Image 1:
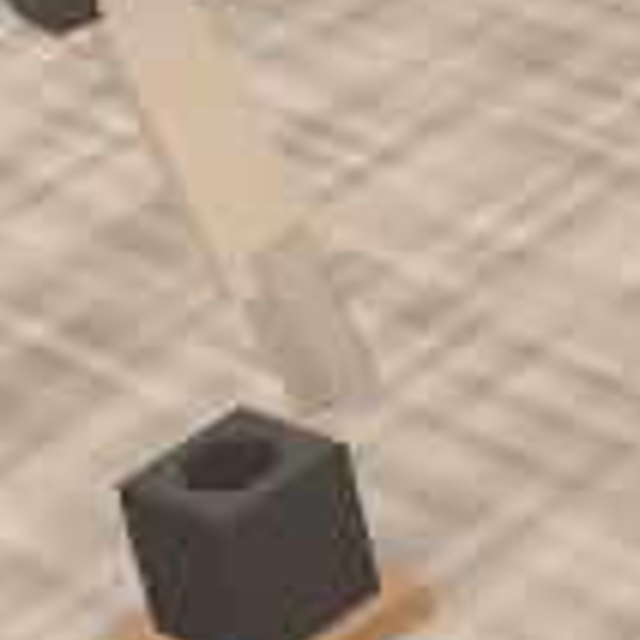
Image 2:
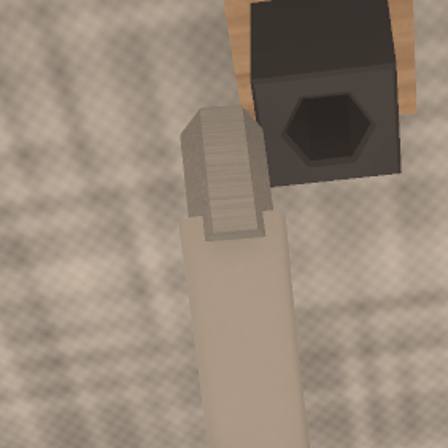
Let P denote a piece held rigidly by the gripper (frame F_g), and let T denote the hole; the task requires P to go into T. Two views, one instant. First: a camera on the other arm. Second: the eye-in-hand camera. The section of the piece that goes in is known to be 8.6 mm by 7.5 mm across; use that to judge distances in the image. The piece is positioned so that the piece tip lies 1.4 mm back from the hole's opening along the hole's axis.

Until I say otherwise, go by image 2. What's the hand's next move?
Tilt the piece's rear end 5 degrees left and 17 degrees toward the camera, pivoting on its tip. Roll it 7 degrees counterclockwise, as seen from its rear end. Move the piece 11 mm right and 1 mm away from the camera. Then slide it straight in.
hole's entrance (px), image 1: (229, 461)
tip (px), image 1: (339, 395)
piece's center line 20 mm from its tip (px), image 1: (236, 195)
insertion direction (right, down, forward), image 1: [0.23, 0.88, 0.40]
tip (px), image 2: (221, 129)
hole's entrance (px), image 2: (328, 130)
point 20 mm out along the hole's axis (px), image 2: (336, 253)
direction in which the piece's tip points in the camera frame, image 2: [-0.11, -0.91, 0.39]
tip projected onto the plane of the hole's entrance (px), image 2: (221, 121)
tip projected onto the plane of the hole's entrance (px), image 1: (342, 408)
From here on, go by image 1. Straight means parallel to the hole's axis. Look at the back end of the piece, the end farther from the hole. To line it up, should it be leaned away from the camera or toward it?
Toward it
